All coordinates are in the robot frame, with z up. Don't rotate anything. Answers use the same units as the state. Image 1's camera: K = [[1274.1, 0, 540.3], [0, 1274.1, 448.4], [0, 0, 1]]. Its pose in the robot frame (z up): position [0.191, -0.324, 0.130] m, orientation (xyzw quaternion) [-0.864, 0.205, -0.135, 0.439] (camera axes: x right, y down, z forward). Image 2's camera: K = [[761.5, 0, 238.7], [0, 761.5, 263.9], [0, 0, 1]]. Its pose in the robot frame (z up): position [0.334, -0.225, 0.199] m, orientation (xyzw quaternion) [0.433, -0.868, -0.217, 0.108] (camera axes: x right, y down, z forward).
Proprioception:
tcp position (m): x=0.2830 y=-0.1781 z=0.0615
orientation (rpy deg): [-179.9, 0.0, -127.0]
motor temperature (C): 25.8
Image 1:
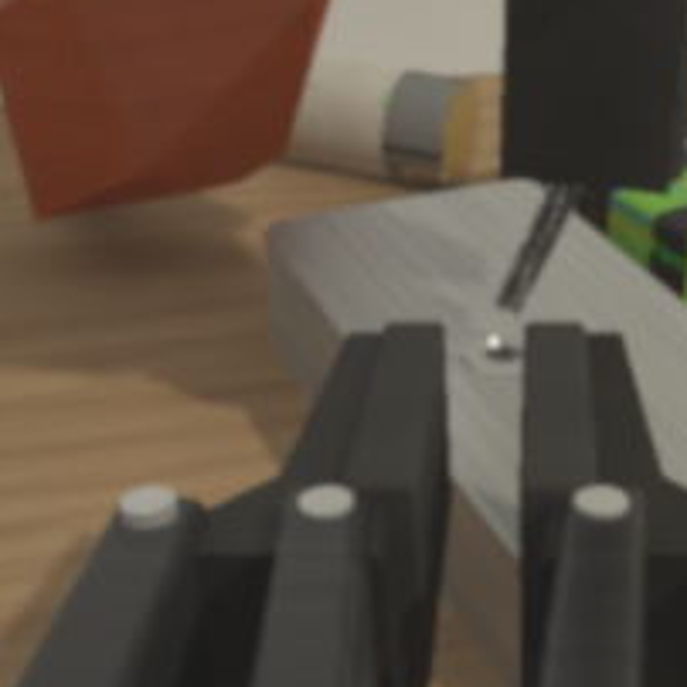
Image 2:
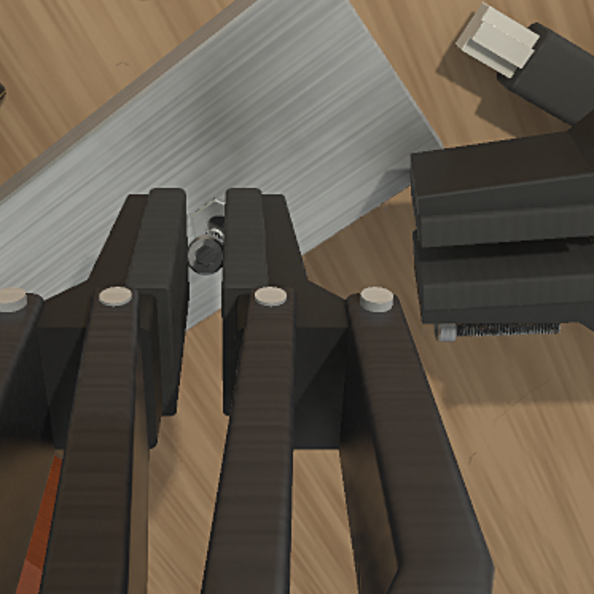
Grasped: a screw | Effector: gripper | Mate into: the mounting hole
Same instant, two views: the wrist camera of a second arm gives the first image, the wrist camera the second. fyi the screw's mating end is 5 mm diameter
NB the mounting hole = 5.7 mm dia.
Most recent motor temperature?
25.8 C

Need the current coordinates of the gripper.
x=0.2830 y=-0.1781 z=0.0615

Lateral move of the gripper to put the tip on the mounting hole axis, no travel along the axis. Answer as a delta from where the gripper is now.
x=-0.0008 y=-0.0006 z=0.0000

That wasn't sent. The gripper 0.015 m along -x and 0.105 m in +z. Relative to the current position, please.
x=-0.0150 y=0.0000 z=0.1050
